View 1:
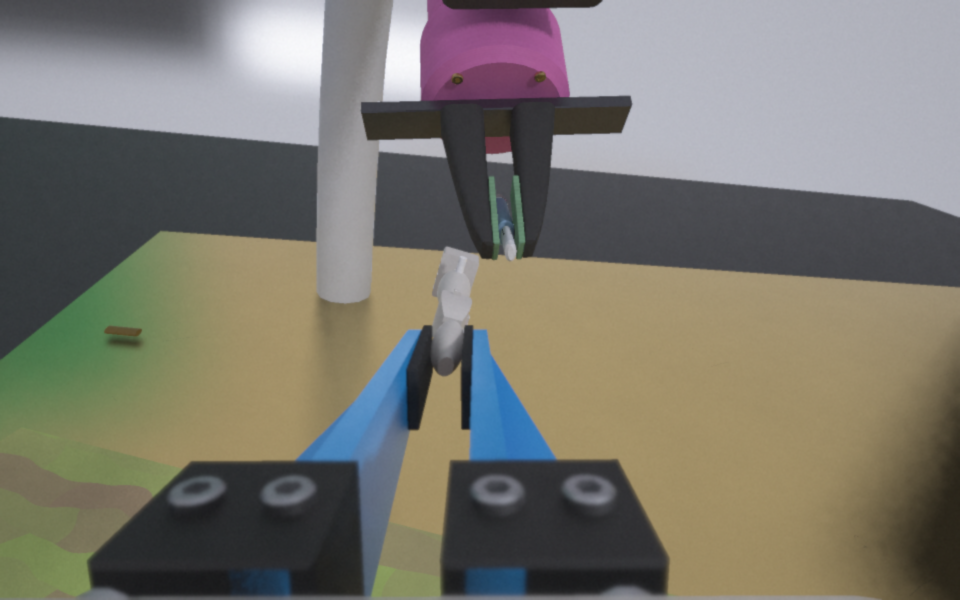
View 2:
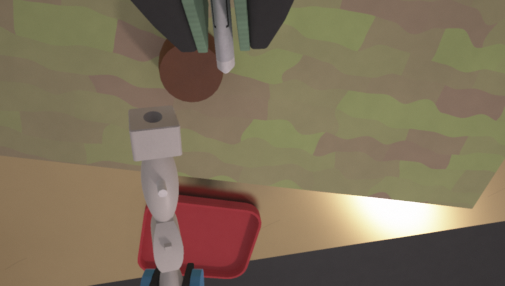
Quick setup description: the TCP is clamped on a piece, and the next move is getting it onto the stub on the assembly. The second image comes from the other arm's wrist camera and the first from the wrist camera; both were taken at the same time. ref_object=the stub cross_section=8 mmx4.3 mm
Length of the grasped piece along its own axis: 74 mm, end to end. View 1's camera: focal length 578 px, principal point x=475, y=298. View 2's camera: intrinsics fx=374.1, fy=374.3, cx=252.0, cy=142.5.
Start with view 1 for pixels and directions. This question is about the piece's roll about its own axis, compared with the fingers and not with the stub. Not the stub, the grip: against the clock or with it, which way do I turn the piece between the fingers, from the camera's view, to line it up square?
against

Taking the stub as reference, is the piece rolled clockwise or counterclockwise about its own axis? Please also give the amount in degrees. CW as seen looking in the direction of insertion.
Clockwise, 18°

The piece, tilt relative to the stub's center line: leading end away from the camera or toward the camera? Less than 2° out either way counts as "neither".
Away

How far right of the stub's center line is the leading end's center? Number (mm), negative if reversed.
-20.9

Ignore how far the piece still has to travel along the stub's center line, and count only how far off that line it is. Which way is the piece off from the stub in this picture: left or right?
left

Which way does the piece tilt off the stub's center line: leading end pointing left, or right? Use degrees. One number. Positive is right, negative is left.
2

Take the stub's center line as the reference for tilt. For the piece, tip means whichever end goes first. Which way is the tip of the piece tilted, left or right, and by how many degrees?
Right, 2 degrees
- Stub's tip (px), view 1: x=510, y=253
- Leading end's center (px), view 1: x=455, y=271
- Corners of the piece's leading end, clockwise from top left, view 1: x=445, y=245, x=479, y=255, x=466, y=297, x=432, y=287
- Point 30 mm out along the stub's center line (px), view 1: x=521, y=290
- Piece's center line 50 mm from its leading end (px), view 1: x=450, y=326
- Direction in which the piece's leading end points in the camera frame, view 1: [0.00, -0.34, 0.94]
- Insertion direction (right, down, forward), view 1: [-0.06, -0.48, 0.87]
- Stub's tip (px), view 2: x=226, y=68
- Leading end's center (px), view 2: x=152, y=116
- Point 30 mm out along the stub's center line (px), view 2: x=235, y=164
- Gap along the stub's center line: 13.2 mm
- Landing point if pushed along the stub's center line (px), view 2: x=142, y=71
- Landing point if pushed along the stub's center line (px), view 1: x=454, y=256

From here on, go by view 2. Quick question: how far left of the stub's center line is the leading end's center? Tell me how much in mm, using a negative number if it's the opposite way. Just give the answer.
20.5

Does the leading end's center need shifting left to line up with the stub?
No

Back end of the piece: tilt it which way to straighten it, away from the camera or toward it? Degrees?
Away from the camera, 8°

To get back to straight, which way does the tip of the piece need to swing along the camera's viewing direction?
Toward the camera
